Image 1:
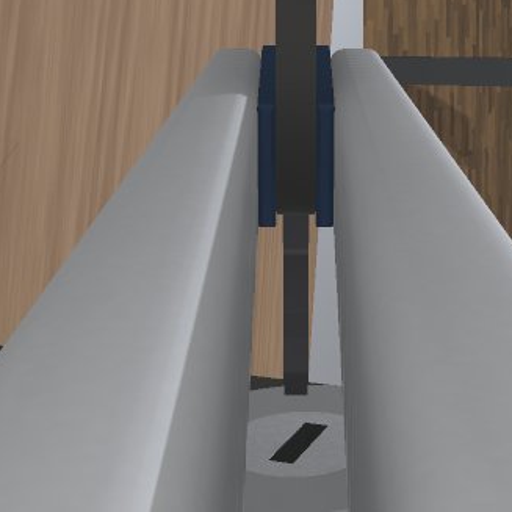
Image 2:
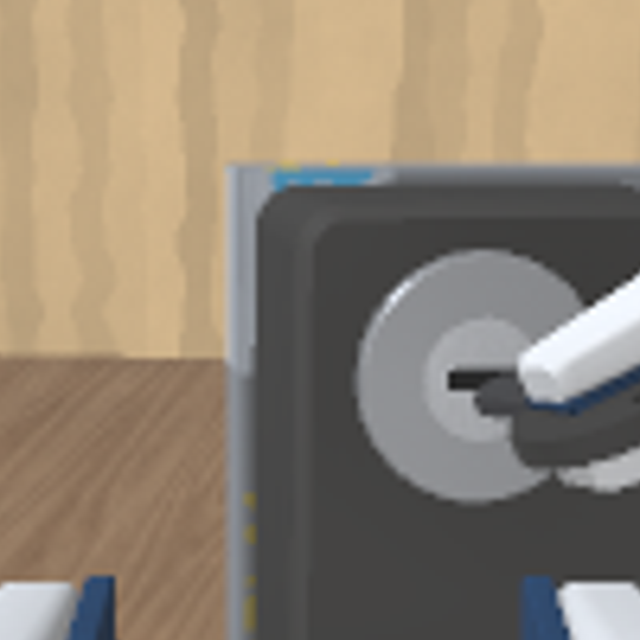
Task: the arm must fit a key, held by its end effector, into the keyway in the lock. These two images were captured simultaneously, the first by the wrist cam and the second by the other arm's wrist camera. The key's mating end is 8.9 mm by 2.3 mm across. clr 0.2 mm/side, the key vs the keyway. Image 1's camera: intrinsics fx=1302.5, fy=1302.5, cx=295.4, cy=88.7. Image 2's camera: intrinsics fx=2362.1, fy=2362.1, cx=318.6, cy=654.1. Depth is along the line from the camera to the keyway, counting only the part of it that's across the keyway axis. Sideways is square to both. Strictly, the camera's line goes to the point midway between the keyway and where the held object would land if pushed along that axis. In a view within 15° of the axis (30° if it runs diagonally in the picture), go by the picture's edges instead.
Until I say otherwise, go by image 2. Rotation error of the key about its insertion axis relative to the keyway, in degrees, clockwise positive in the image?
-23
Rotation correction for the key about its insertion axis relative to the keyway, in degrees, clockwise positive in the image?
+23
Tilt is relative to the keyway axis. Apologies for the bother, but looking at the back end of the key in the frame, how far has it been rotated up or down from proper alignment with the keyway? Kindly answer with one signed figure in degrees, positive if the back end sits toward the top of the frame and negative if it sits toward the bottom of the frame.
+9°
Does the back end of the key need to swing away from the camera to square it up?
No
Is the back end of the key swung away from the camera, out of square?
Yes
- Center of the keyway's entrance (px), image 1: [299, 442]
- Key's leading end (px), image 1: [295, 388]
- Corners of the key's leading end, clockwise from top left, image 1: [284, 380], [307, 380], [307, 395], [283, 395]
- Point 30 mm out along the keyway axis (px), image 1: [284, 145]
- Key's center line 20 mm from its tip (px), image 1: [295, 201]
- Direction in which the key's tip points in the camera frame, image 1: [0.00, 0.95, 0.32]
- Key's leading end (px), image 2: [496, 388]
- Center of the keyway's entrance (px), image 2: [483, 379]
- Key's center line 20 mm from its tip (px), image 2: [571, 398]
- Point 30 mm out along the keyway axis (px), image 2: [560, 425]
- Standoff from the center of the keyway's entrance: 5.7 mm
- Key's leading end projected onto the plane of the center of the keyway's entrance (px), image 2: [483, 380]
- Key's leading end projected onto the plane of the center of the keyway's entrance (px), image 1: [298, 442]
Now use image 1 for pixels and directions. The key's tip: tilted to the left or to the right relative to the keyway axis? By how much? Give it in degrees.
3° left
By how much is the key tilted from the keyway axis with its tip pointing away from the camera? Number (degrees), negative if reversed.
10
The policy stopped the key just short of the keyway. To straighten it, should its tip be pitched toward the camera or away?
Its tip should be pitched toward the camera.
